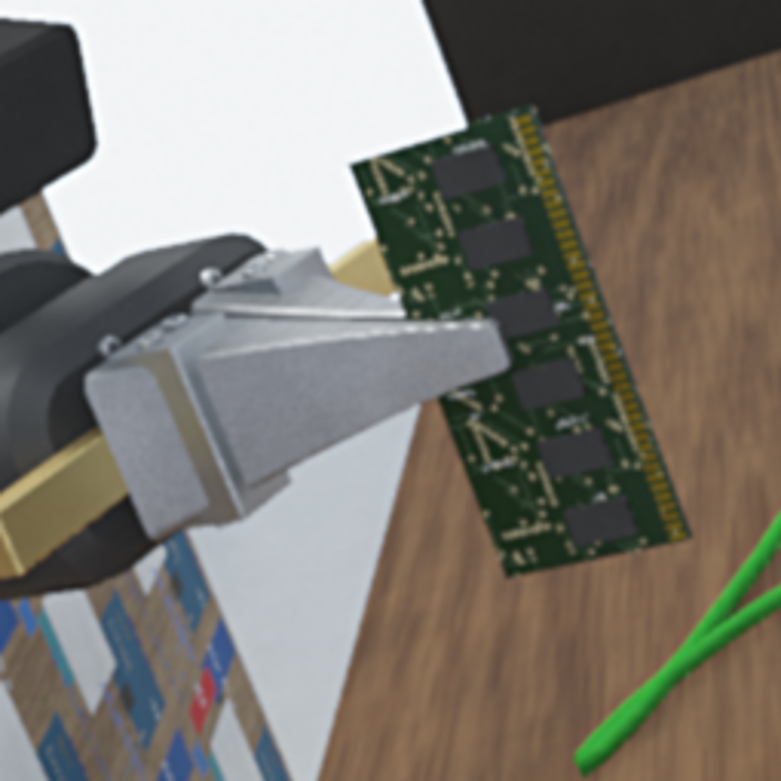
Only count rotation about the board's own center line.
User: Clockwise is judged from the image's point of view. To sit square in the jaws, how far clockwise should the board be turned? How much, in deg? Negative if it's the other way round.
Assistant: -6
